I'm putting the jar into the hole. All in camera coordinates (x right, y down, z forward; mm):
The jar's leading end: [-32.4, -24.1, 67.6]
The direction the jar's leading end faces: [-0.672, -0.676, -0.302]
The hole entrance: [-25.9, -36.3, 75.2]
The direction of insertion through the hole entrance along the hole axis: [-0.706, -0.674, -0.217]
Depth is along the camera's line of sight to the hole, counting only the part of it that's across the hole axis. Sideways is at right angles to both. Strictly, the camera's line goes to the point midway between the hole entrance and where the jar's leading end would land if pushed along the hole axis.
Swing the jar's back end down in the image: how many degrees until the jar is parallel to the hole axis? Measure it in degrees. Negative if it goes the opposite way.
-2

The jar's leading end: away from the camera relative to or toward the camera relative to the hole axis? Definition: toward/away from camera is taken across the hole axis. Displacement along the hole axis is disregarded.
toward

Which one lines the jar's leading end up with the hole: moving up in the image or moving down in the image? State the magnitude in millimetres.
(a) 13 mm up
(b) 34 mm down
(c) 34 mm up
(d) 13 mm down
a

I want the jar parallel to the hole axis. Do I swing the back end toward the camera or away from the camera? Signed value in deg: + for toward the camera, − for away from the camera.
5
